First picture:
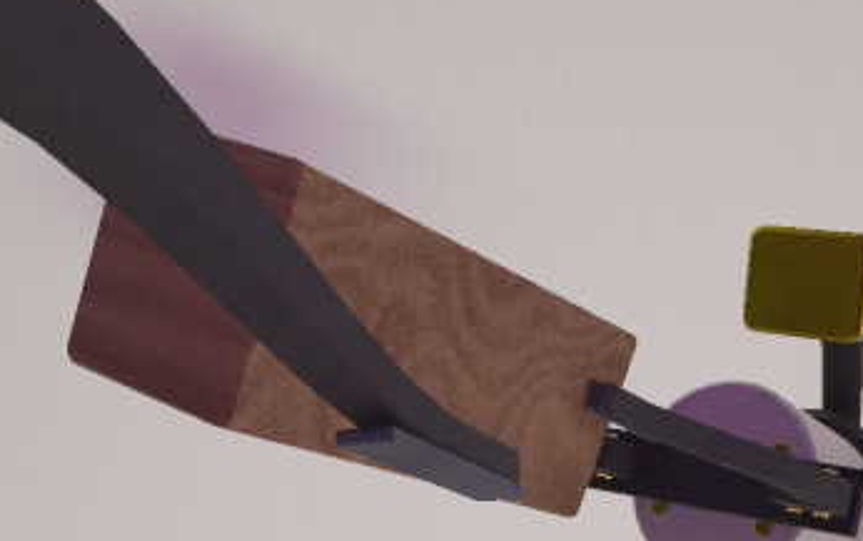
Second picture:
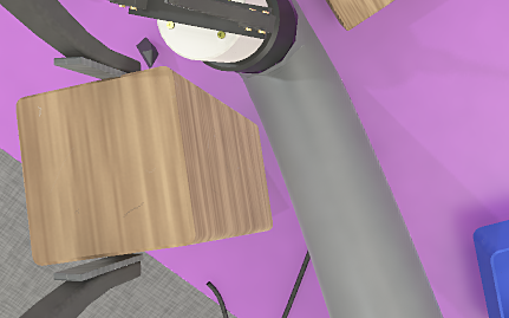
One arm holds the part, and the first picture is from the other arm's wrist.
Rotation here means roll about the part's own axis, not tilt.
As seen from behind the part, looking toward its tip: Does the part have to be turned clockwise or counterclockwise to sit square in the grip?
Clockwise
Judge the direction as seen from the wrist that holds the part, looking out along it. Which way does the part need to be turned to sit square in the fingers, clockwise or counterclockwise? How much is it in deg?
Clockwise, 9 degrees
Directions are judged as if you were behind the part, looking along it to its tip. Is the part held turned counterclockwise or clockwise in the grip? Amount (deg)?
Counterclockwise, 9 degrees
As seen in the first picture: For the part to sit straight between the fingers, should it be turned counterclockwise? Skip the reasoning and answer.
Yes
